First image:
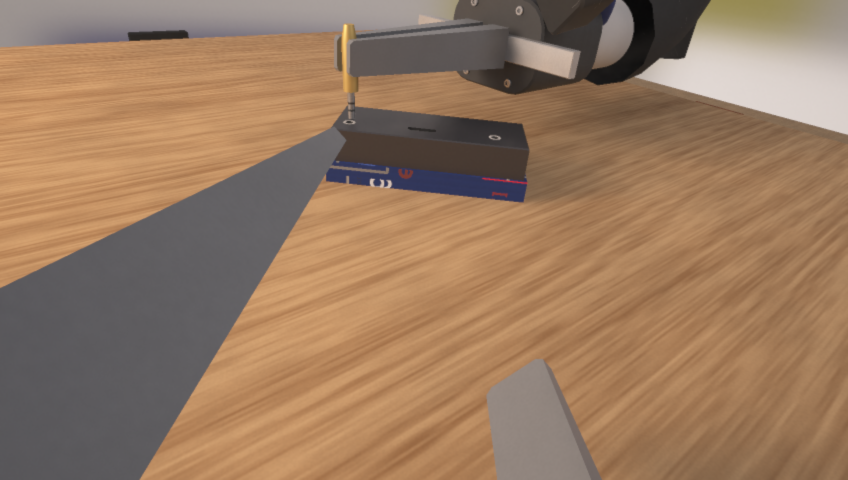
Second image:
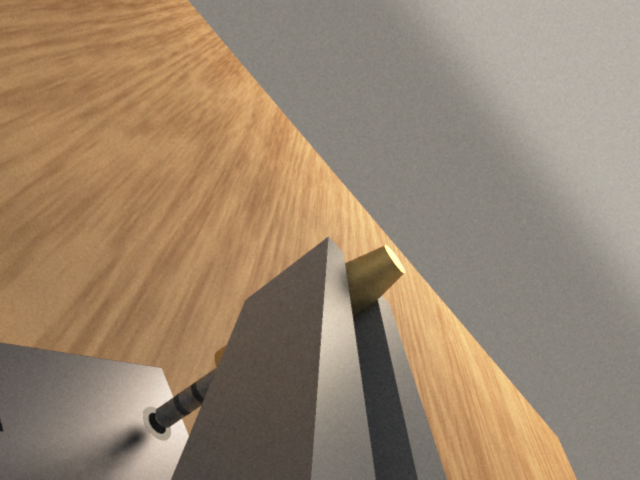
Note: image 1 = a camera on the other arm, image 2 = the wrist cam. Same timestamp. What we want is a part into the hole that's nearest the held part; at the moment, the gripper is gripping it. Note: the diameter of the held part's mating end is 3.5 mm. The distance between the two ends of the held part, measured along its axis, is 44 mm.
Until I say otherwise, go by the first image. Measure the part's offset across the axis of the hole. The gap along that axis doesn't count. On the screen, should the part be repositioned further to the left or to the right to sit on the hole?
It should be repositioned further to the left.
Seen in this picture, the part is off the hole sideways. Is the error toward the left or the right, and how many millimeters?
Toward the right, 1.2 mm
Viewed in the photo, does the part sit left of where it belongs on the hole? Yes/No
No
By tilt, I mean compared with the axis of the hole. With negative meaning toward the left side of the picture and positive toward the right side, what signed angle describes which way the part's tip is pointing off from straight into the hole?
+2°
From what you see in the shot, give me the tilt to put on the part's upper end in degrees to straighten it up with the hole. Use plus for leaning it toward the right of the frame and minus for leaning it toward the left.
2°
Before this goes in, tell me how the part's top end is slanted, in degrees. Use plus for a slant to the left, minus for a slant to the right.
+2°
